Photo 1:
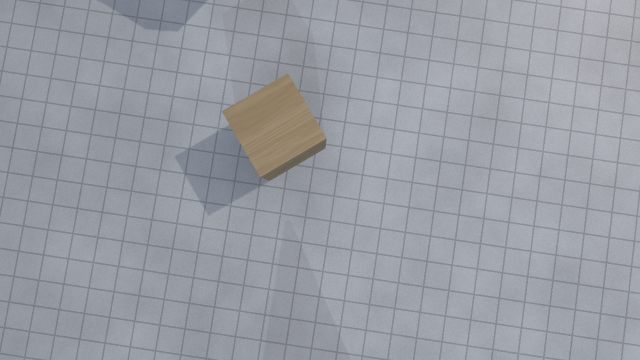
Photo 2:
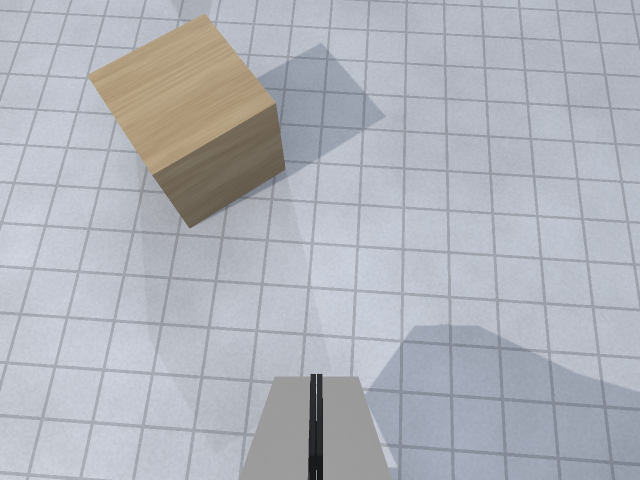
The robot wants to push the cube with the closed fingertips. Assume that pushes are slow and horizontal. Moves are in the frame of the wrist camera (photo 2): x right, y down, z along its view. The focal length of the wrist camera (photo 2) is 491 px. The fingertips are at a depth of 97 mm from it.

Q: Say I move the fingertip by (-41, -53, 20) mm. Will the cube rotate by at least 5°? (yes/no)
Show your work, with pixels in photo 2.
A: The push goes from (316, 404) to (142, 151).
In photo 2, it goes mostly up.
The center of mass is at (196, 127). Projected to the push's height, it's at (185, 101).
The push's line passes left of the center of mass.
Pushing up, left of the center of mass, turns it clockwise.
Answer: yes
